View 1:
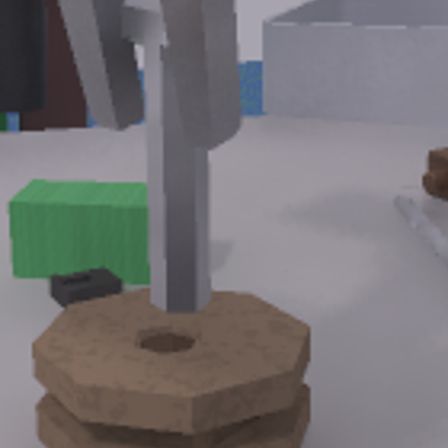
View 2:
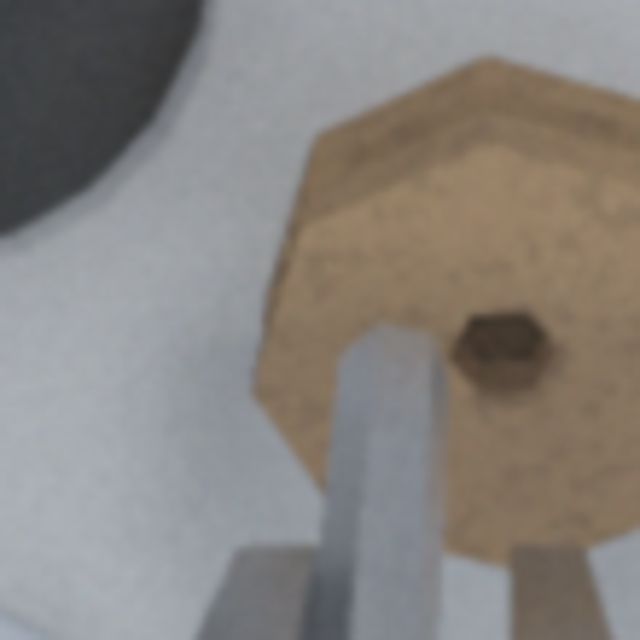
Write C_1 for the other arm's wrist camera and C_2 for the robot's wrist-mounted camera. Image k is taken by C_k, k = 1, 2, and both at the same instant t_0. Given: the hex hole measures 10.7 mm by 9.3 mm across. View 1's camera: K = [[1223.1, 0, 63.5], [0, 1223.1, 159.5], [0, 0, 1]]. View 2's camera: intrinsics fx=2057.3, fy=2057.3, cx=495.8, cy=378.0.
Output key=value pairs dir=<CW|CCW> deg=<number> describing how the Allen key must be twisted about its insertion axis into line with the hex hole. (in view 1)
dir=CCW deg=20
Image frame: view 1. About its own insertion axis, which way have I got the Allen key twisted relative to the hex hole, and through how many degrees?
Clockwise, through 20 degrees.
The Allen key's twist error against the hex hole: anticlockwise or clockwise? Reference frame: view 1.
The twist error is clockwise.
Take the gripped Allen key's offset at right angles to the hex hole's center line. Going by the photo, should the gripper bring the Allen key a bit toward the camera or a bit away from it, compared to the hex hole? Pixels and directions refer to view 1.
A bit away from the camera, 11.7 mm.
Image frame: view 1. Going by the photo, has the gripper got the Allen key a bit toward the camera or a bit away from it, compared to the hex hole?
A bit toward the camera, 11.7 mm.
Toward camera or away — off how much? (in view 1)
11.7 mm toward the camera.
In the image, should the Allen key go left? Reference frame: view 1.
Yes
